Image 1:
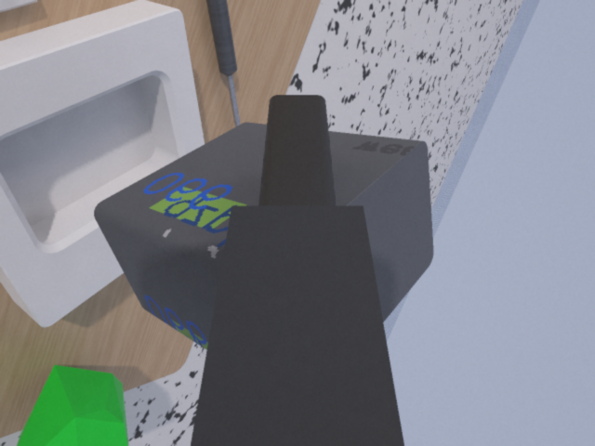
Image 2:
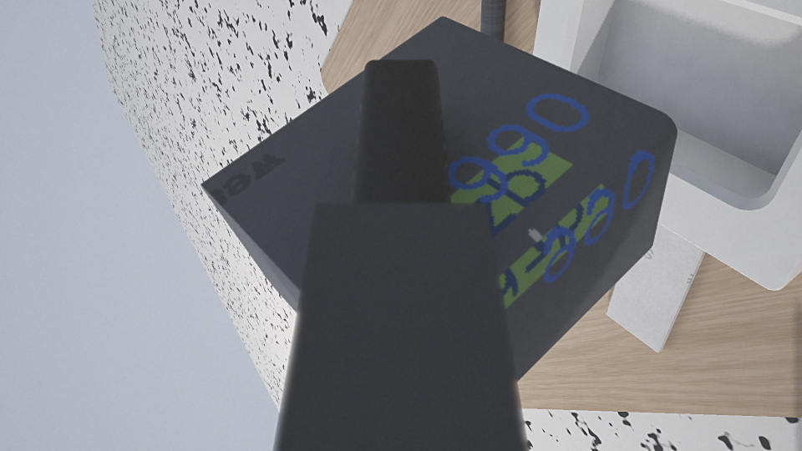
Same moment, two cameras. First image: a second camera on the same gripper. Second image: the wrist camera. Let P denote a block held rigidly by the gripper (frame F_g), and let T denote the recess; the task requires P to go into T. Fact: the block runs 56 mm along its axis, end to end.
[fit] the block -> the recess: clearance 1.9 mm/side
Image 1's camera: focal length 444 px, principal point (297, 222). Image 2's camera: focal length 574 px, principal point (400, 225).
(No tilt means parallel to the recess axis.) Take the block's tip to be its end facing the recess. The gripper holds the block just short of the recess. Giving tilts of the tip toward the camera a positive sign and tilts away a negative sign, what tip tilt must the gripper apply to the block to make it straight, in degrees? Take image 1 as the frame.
+14°
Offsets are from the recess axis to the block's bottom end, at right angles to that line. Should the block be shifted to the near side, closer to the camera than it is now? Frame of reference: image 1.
Yes
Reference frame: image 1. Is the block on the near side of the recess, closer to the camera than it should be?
No
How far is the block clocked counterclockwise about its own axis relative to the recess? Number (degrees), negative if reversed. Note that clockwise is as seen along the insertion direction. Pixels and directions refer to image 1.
0
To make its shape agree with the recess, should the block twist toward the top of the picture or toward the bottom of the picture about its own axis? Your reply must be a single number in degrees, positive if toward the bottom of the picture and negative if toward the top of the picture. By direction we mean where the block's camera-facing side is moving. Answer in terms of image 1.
0
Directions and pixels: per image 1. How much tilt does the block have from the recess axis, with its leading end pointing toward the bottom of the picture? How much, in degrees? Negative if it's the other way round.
7
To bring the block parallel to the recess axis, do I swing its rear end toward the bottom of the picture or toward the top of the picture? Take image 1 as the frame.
down
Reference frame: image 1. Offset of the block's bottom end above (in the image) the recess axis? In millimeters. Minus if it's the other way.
-0.1
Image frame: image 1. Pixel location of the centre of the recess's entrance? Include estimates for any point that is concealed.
(107, 160)
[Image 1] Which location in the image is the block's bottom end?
(201, 212)
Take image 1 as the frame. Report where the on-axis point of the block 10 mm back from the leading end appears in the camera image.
(223, 219)
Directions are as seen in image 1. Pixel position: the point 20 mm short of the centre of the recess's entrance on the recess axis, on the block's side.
(148, 183)
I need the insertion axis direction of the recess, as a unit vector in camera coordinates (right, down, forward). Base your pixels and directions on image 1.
[-0.80, -0.40, 0.45]
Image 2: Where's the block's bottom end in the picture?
(541, 130)
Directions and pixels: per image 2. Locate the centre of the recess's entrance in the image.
(668, 81)
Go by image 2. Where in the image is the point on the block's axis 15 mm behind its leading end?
(486, 176)
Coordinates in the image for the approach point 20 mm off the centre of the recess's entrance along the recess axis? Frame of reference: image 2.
(611, 109)
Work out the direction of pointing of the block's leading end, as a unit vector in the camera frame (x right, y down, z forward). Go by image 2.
[0.74, -0.61, 0.28]
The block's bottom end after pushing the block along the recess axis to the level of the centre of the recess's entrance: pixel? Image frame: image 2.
(665, 72)
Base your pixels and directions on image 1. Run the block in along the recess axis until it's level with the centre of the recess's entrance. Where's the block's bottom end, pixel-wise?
(112, 163)
